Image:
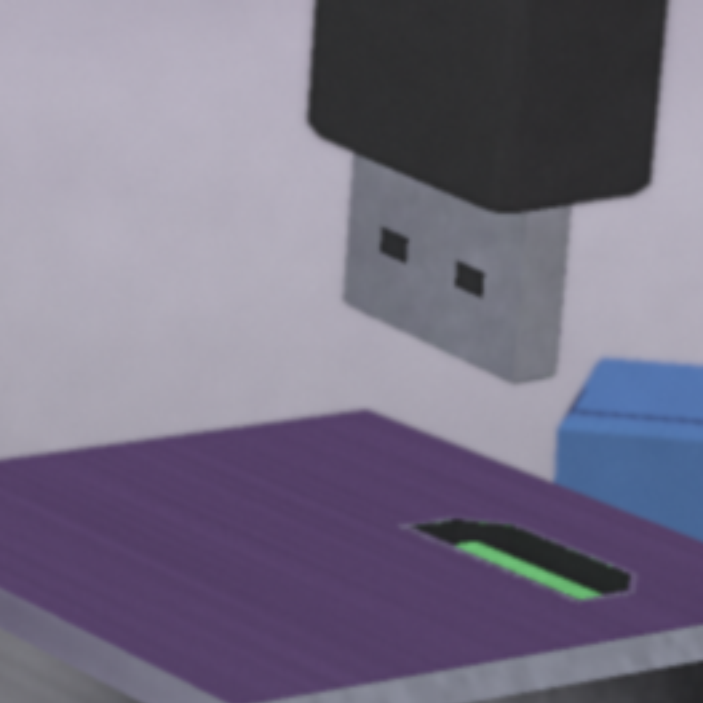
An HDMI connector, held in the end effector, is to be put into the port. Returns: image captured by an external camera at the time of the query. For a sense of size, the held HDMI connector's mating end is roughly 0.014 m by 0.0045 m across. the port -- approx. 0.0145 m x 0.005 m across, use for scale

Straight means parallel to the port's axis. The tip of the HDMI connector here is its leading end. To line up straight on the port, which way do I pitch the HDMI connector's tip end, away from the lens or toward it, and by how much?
Toward the lens, 4.2°

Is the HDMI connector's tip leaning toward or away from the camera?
It's leaning away from the camera.

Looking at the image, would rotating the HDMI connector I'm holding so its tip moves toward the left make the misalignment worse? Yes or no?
Yes

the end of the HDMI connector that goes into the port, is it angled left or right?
left

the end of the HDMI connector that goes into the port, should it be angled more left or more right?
right

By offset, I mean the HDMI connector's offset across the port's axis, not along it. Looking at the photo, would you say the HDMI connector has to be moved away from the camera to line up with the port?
Yes

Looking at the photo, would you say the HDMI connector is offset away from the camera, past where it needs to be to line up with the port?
No

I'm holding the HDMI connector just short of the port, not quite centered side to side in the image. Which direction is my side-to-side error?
Leftward.
